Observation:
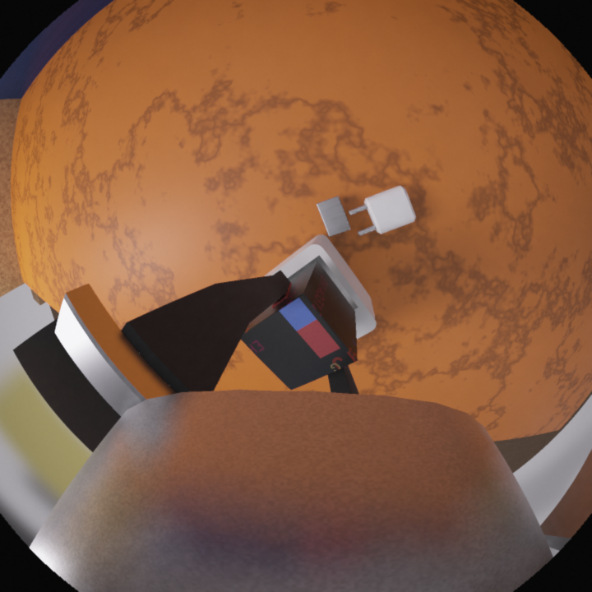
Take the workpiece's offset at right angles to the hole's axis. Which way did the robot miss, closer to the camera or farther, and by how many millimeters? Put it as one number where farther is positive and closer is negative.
-2.0 mm
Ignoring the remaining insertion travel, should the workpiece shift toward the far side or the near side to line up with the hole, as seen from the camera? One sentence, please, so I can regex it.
It should shift toward the far side.
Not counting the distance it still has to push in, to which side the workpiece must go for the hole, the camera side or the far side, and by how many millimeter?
To the far side, 2.0 mm.
